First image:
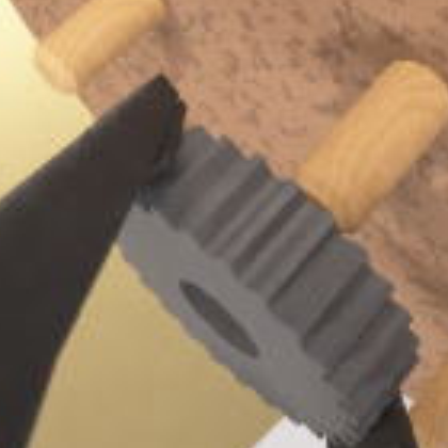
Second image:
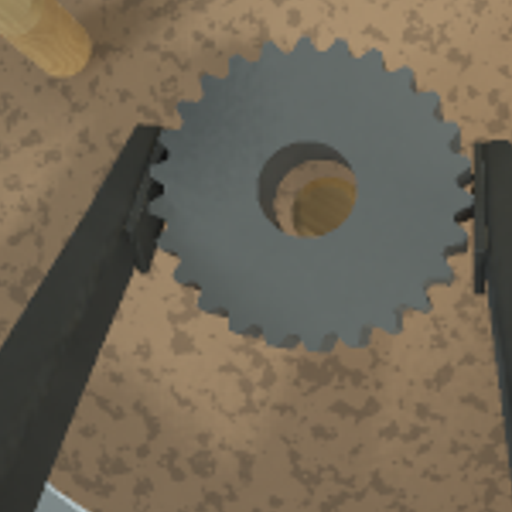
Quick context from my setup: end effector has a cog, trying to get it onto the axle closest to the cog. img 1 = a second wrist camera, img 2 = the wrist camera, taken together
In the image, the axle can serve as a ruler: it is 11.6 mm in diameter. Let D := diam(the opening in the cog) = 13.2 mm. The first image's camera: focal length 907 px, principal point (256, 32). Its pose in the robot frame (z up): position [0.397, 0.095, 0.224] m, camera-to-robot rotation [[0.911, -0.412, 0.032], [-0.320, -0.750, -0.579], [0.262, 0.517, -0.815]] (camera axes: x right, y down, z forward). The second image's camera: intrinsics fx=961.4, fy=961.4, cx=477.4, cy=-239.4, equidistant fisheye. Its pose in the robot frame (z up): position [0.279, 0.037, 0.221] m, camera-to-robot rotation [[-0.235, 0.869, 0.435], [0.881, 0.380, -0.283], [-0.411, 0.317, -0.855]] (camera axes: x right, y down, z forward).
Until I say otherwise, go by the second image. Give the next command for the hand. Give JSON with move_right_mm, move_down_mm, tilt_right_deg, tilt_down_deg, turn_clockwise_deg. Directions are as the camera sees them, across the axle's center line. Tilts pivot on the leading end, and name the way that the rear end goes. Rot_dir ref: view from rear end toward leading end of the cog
{"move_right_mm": -0.1, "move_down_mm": 0.0, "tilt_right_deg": 0, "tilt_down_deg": 0, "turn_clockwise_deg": 0}
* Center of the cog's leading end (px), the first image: (280, 249)
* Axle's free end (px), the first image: (314, 211)
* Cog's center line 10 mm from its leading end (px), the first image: (228, 308)
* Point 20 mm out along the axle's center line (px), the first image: (212, 327)
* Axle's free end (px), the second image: (327, 211)
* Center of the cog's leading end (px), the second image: (320, 204)
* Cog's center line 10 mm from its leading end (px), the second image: (308, 191)
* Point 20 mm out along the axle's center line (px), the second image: (304, 187)
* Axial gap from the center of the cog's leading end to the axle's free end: 7.1 mm
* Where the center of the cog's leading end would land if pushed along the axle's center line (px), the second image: (328, 211)
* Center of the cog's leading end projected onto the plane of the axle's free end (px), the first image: (314, 210)

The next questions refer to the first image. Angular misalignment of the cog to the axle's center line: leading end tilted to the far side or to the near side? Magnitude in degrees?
0°
